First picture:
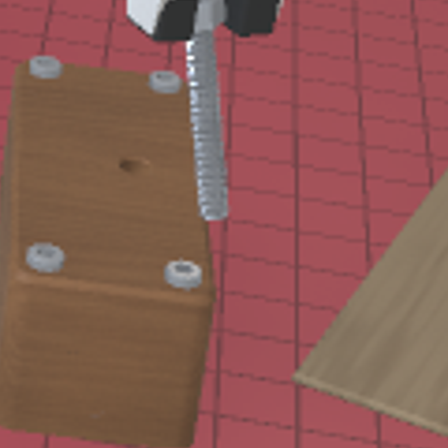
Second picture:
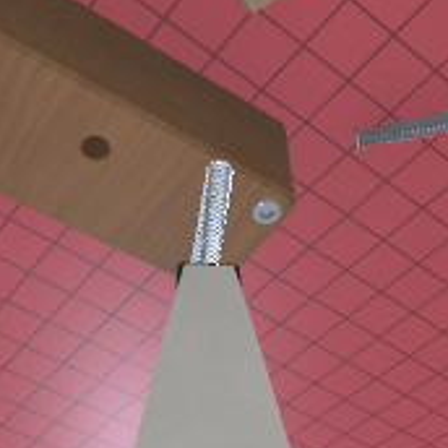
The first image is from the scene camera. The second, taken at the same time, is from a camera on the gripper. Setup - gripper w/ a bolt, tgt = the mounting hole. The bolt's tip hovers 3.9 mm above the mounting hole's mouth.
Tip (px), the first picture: (214, 213)
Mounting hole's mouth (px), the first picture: (136, 165)
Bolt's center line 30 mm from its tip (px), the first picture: (200, 44)
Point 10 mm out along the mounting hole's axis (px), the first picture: (143, 112)
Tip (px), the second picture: (220, 168)
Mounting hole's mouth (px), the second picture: (95, 148)
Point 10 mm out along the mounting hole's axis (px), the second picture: (90, 179)
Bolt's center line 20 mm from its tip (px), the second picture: (207, 248)
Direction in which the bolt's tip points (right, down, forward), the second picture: [0.13, -0.81, 0.57]
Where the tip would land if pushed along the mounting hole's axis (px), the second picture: (220, 156)
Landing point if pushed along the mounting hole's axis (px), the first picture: (211, 235)
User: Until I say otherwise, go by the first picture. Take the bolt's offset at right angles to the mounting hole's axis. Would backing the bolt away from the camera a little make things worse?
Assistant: No
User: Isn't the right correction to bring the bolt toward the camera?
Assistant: No
